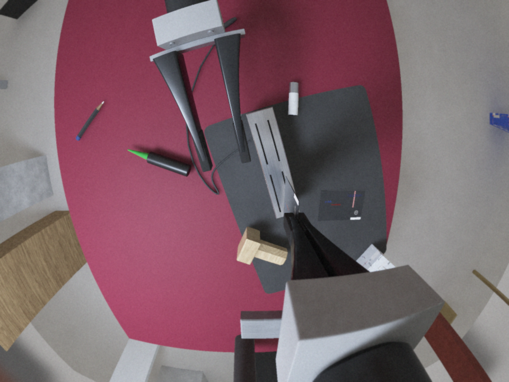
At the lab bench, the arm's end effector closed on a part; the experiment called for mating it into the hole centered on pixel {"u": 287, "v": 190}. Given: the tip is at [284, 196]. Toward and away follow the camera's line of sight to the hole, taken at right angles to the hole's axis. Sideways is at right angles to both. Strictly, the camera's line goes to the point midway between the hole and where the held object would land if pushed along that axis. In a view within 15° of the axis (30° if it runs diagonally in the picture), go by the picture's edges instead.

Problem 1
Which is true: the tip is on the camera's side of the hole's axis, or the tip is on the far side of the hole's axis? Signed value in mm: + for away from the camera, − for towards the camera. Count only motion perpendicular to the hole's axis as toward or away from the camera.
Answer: 1
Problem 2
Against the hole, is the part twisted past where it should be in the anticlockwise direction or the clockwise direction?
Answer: clockwise
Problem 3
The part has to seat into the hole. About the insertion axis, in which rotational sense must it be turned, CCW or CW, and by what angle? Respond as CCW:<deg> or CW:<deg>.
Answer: CCW:16
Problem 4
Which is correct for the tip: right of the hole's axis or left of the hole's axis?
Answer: left
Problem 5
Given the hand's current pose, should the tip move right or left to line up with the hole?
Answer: right
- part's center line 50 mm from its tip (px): [290, 212]
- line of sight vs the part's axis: 22 deg
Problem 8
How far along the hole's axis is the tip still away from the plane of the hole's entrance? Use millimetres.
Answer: Hard to tell from this far: probably 0 to 28 mm. A closer look would help.
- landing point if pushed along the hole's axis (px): [283, 193]
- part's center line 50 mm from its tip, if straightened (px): [291, 210]
